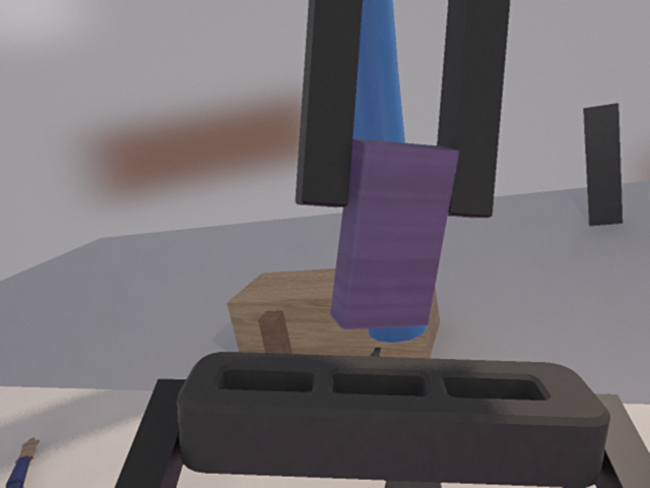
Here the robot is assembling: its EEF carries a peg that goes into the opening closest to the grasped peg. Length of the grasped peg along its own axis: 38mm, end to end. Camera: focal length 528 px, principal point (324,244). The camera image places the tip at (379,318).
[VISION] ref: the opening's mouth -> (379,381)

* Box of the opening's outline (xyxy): [331, 369, 429, 394]
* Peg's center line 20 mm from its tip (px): (392,231)
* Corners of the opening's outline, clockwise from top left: (332,369), (423,372), (429,394), (331,390)
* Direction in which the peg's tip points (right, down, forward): [-0.11, 0.96, 0.27]
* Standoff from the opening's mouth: 16.6 mm
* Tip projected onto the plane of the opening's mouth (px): (375,385)
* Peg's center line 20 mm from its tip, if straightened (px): (383,231)
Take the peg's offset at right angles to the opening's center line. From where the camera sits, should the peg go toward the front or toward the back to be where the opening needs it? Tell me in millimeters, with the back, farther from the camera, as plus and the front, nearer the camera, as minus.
+2.1 mm
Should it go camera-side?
No.
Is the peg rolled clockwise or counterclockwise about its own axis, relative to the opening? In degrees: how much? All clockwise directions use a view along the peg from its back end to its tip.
Counterclockwise, 21°
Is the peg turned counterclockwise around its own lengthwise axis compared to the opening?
Yes
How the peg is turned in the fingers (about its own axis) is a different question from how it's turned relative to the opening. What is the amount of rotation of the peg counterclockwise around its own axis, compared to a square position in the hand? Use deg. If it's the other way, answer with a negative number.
10
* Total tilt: 5°
